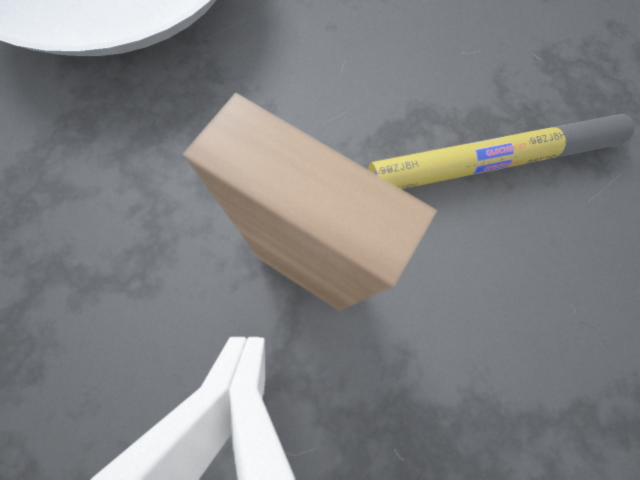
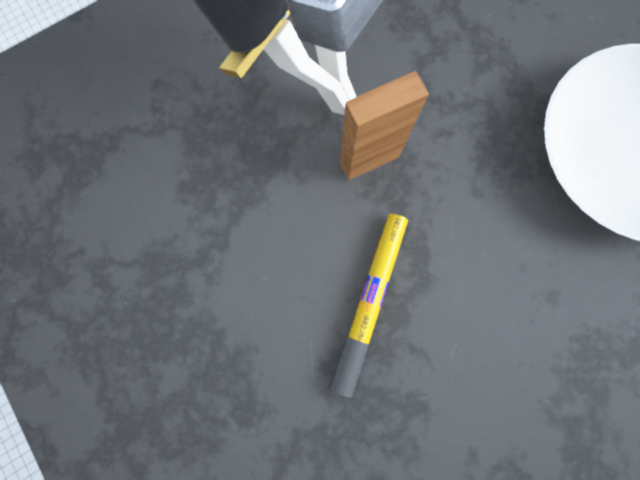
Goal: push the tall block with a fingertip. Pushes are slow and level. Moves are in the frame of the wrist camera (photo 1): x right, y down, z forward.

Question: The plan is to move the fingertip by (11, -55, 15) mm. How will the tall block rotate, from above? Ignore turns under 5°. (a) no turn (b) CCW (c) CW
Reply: c

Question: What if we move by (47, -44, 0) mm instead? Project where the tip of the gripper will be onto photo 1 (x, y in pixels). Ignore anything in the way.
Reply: (359, 254)
